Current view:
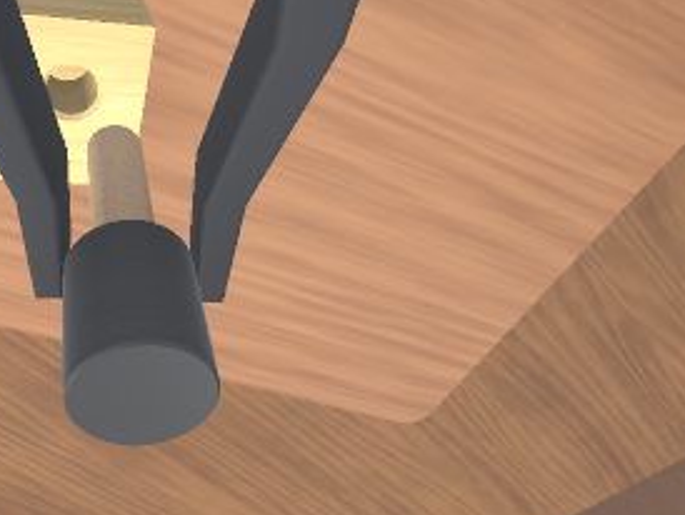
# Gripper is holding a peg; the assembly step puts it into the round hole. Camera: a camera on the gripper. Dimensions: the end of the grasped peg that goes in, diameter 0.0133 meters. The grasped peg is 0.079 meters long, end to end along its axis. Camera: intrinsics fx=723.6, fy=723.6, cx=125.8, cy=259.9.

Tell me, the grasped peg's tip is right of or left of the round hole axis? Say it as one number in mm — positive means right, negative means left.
8

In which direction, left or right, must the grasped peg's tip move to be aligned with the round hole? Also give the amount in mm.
left, 8 mm

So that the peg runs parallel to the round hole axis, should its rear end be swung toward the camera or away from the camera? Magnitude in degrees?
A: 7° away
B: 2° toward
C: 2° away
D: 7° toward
B

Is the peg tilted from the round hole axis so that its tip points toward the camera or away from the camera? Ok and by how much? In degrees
toward, 2°

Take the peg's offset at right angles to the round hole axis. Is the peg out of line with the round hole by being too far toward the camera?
No

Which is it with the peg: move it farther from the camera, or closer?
Move it closer to the camera, 3 mm.
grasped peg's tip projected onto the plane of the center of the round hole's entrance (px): (103, 96)
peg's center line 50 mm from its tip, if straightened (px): (141, 269)
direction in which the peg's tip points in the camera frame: [-0.07, -0.63, 0.77]
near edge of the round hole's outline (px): (67, 67)
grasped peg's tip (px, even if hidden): (113, 145)
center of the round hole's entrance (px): (72, 92)
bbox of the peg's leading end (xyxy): [94, 128, 133, 162]
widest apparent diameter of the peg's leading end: 40 px
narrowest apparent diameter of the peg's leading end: 34 px
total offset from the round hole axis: 9 mm
